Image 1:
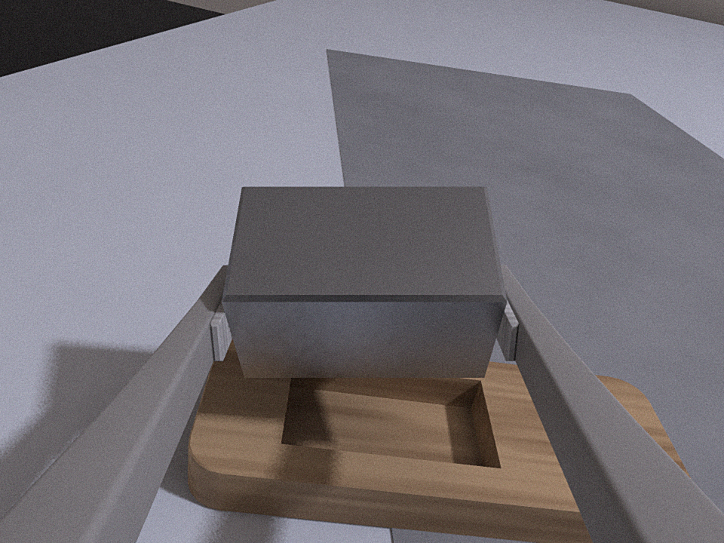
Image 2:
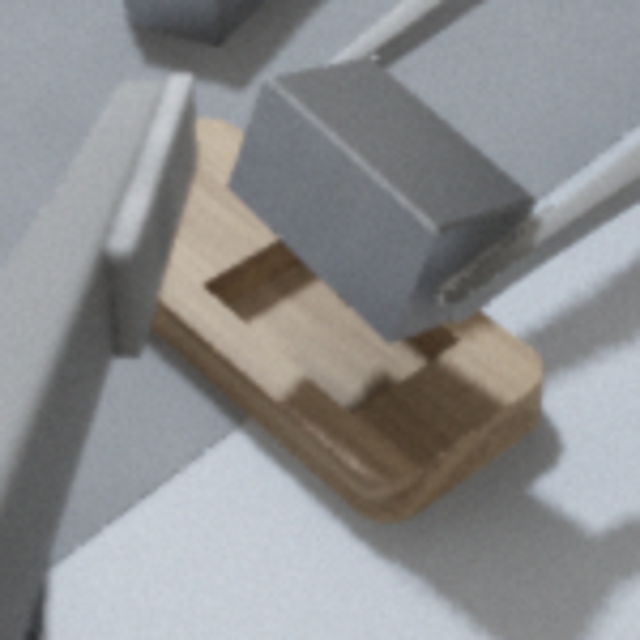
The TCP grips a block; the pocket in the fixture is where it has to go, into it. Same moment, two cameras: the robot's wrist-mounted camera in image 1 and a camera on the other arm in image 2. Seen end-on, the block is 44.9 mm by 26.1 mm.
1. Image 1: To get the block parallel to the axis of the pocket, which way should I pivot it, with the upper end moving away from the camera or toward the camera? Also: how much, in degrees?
20° away
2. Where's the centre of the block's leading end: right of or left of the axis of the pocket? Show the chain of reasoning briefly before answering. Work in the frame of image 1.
Leading end at [364, 322], pocket at [390, 409]
Gap along the axis ≈ 22.6 mm
Pushed straight in, it lands at [347, 403]
Its miss has a component of 42.7 px left
Scale that way ≈ 4.53 px/mm
Offset = 42.7 / 4.53 = 9.4 mm
Final answer: left
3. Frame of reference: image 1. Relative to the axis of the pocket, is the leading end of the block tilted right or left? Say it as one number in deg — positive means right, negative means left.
6
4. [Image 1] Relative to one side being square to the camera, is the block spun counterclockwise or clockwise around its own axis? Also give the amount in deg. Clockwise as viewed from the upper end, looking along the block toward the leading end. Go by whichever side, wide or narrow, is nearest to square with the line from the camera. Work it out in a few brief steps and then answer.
Across its leading end, its midline runs from [256, 322] to [471, 322]
Square to the camera, that would run from [256, 322] to [471, 322]
So it's rolled about 0°
Final answer: 0°
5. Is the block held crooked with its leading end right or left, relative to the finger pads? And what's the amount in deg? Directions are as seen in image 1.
0°
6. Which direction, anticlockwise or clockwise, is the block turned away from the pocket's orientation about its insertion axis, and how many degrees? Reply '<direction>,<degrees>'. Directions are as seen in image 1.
anticlockwise,2
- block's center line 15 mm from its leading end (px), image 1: [364, 276]
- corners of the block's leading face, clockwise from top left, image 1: [263, 275], [465, 275], [478, 376], [249, 376]
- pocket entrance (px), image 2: [328, 312]
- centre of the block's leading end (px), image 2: [355, 249]
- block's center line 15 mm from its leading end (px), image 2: [382, 184]
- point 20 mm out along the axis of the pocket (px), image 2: [323, 234]
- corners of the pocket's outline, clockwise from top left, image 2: [199, 285], [307, 222], [461, 340], [351, 413]
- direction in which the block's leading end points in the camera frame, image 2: [-0.33, 0.80, 0.50]
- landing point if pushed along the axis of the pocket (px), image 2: [360, 338]
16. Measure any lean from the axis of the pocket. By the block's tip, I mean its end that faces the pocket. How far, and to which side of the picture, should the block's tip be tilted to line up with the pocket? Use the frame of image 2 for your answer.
20° to the right
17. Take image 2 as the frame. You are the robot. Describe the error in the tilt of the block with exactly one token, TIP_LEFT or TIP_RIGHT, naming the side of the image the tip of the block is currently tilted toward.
TIP_LEFT
